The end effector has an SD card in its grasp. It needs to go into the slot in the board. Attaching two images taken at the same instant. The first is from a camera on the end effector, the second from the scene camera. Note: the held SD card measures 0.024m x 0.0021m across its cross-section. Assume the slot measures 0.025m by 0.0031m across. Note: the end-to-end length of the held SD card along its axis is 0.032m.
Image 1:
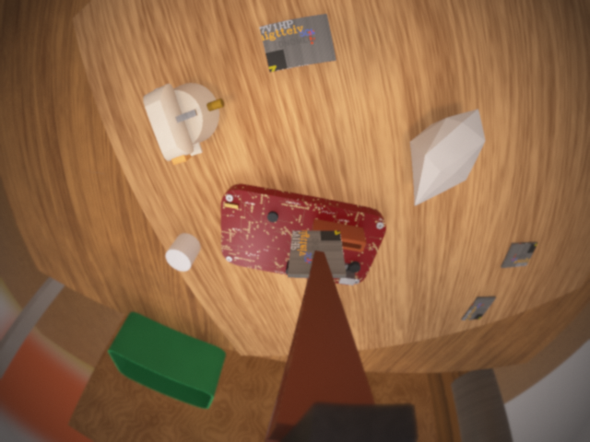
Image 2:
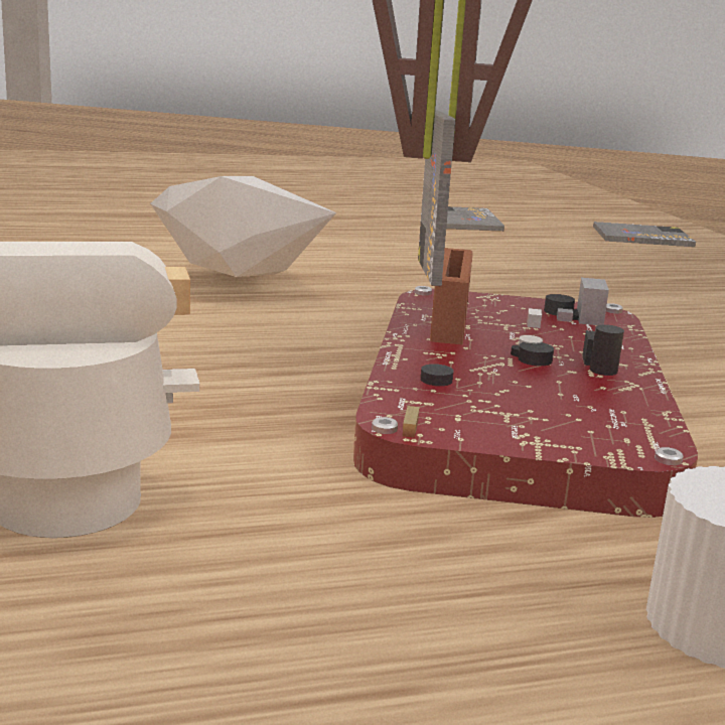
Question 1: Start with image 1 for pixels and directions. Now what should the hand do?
Swing the SD card's rear end 2° left, pivoting on its leading end. Roll it 11° clockwise, as seen from its rear end. Shift the SD card 11.6 mm right and 7.9 mm away from the camera. Then slide it straight in.
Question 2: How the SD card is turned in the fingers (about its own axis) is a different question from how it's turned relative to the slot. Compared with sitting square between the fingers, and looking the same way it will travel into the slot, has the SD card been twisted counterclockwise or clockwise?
counterclockwise
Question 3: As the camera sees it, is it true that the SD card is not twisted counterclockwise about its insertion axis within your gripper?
No
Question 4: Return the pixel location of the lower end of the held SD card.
[316, 232]
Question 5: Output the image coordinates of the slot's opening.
[338, 243]
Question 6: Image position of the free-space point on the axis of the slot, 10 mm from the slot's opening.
[339, 255]
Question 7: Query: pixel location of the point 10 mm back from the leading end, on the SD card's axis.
[316, 244]
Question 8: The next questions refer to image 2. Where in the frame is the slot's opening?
[455, 263]
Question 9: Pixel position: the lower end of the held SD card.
[428, 272]
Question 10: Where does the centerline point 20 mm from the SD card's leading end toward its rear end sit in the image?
[436, 175]
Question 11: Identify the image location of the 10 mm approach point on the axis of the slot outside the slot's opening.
[459, 217]
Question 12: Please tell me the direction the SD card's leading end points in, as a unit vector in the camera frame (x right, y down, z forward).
[-0.06, 0.95, 0.30]
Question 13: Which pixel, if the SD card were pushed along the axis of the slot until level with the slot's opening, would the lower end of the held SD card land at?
[428, 275]
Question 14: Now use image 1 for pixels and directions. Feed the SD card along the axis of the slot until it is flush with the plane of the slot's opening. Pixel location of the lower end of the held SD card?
[316, 231]
